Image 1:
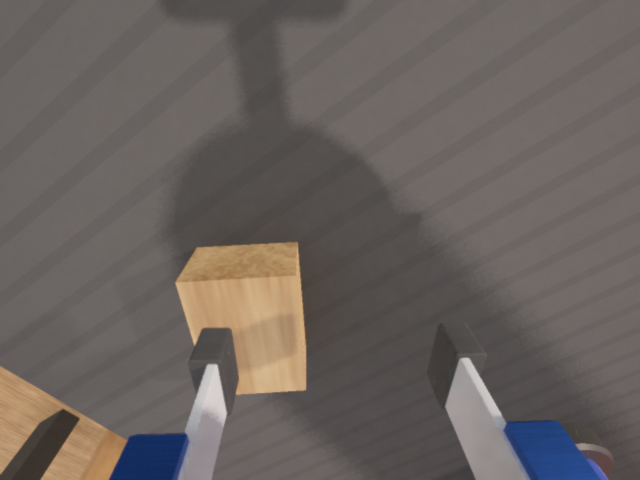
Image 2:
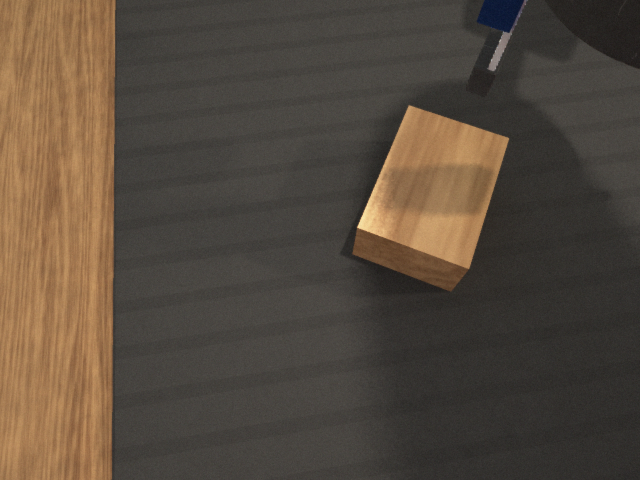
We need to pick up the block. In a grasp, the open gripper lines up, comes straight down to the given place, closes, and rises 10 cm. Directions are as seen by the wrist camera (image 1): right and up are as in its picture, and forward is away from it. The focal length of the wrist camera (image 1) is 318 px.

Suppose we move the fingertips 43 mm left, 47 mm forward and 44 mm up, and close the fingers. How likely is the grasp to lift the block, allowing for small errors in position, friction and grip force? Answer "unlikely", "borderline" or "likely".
borderline

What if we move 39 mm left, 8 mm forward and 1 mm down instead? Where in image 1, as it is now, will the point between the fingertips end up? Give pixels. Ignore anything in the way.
(233, 345)

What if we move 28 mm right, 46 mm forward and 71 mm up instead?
(385, 180)

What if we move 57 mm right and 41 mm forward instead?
(446, 322)

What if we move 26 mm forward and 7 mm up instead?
(332, 316)

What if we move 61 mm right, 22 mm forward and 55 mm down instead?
(472, 461)

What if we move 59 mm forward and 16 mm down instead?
(329, 344)

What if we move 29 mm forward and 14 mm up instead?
(332, 297)

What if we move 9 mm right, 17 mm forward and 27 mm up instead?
(355, 273)
